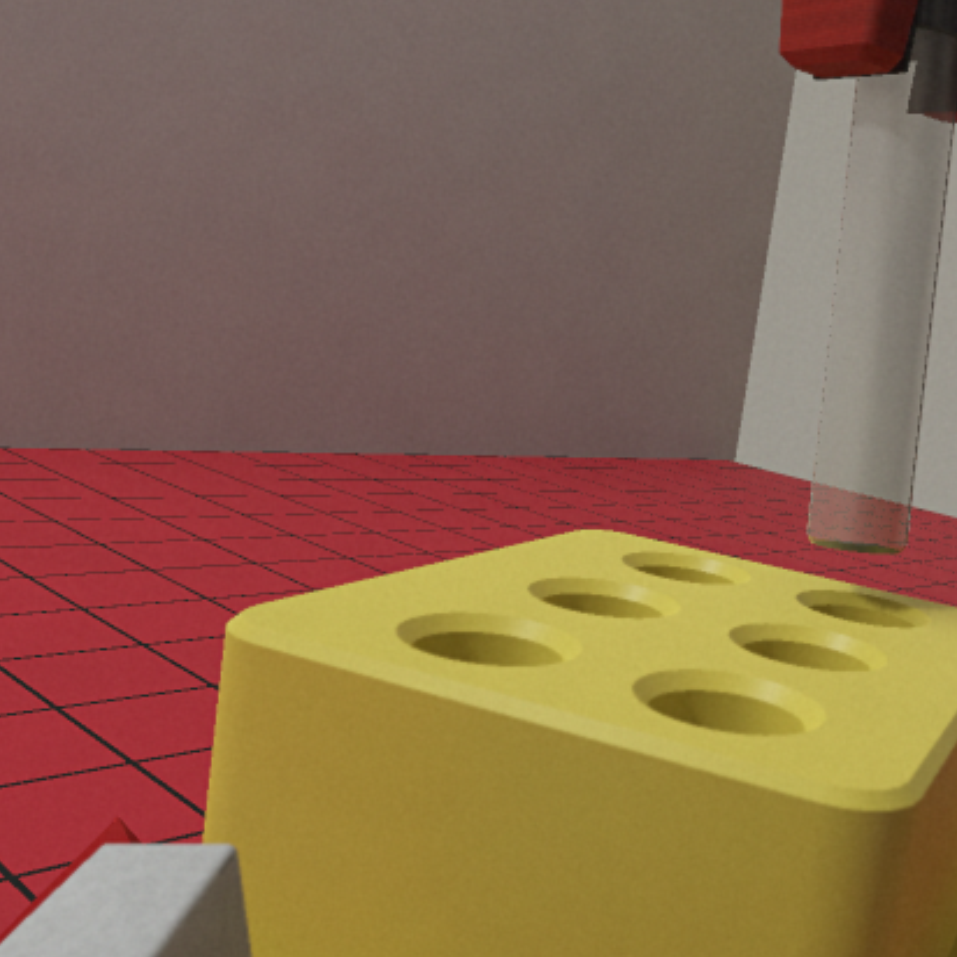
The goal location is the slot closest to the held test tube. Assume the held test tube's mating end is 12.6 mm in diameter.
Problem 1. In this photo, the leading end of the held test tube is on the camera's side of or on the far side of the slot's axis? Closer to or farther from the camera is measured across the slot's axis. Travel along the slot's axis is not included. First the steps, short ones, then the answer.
Bottom at (855, 546), slot at (863, 608)
Gap along the axis ≈ 6.5 mm
Pushed straight in, it lands at (847, 597)
Its miss has a component of 8.1 px away from the camera
Scale that way ≈ 1.69 px/mm
Offset = 8.1 / 1.69 = 4.8 mm
So: Far side
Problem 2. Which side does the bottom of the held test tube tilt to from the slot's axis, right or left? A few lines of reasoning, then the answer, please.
Bottom at (855, 546)
50 mm back along its center line: (900, 144)
If it were straight, that would be at (924, 142)
The difference has a component of 23.6 px left
At about 8.24 px/mm, that's 23.6 / 8.24 = 2.9 mm
Its tail end leans asin(2.9 / 50) = 3° that way, so its bottom points right
So: Right
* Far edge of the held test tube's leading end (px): (857, 542)
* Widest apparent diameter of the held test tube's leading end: 90 px
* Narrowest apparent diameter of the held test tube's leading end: 10 px
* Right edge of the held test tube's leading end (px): (901, 552)
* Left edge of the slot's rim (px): (807, 598)
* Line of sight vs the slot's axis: 78°
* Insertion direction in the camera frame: [-0.16, 0.98, 0.12]
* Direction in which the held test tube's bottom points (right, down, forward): [-0.11, 0.99, 0.06]
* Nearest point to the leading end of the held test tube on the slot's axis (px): (872, 556)
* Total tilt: 5°
